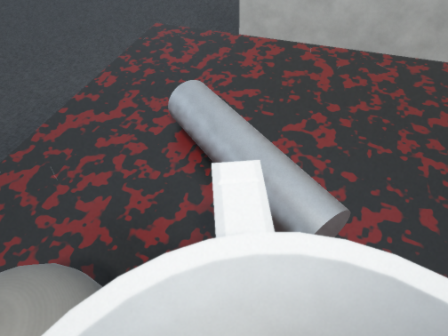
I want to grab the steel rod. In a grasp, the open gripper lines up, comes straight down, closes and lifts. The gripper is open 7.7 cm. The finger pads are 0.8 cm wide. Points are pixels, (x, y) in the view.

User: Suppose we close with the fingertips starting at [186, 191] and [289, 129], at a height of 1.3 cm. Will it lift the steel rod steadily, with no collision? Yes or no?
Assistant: Yes
